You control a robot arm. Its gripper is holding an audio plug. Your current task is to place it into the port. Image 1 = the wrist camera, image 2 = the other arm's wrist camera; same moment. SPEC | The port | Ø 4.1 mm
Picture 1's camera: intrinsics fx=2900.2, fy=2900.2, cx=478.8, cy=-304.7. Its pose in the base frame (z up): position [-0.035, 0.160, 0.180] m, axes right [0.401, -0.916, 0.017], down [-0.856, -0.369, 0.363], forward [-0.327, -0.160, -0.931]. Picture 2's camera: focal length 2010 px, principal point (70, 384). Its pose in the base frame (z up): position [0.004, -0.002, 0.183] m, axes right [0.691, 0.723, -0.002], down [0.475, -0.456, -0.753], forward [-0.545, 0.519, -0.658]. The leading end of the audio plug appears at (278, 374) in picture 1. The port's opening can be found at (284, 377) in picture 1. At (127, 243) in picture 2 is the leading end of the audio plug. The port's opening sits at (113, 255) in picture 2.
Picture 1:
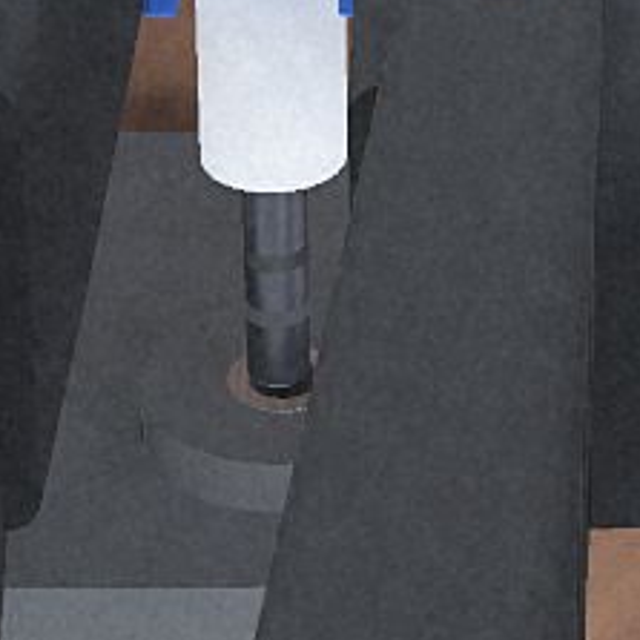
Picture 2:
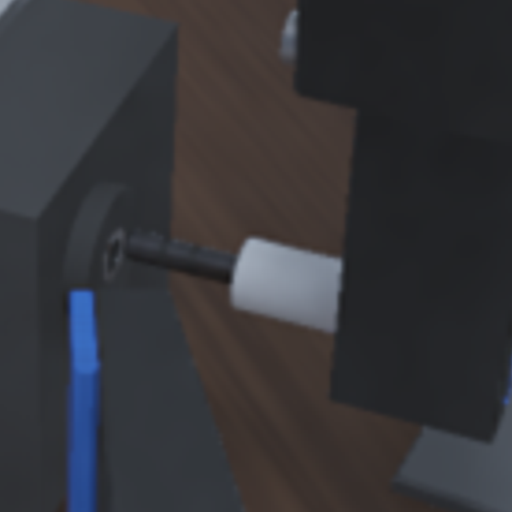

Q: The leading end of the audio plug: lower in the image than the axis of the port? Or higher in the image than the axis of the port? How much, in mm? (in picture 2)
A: higher, 1.8 mm

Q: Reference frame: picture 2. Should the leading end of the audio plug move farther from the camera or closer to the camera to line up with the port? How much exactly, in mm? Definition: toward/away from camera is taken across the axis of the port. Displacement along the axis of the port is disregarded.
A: farther, 1.2 mm

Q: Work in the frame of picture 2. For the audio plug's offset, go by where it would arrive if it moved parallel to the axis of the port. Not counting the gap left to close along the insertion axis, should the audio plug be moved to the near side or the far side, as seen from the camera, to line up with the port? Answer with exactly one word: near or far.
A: far
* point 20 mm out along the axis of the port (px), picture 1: (277, 63)
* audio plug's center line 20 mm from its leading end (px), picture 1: (271, 55)
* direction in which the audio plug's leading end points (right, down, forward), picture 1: [-0.01, 0.93, 0.36]
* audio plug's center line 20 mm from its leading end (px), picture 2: (294, 285)
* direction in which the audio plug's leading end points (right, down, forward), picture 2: [-0.92, -0.26, 0.30]
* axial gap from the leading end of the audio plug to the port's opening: 1.7 mm
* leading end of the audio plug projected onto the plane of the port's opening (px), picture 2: (114, 239)
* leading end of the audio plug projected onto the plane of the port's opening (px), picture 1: (279, 400)
